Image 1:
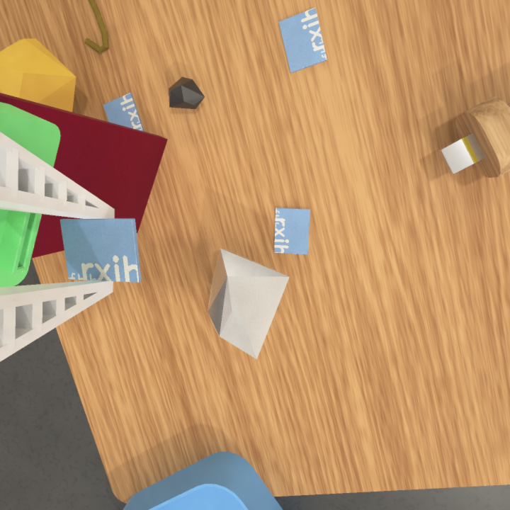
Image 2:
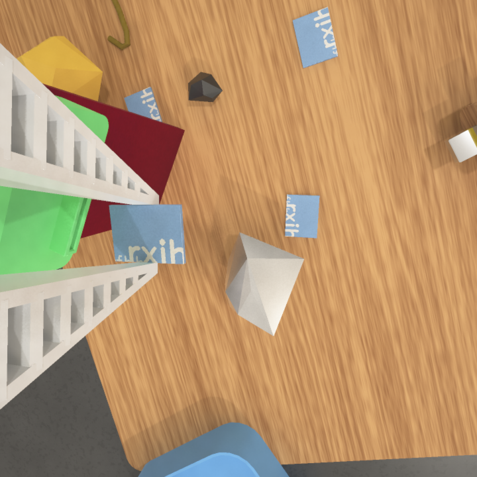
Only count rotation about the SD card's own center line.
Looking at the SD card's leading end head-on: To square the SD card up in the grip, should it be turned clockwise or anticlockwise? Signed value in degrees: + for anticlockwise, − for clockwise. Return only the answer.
12

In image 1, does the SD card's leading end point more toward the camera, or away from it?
away

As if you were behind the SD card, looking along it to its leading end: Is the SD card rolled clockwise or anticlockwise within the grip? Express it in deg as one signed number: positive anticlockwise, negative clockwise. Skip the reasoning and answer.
12

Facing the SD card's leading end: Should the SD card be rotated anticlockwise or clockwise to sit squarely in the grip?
anticlockwise
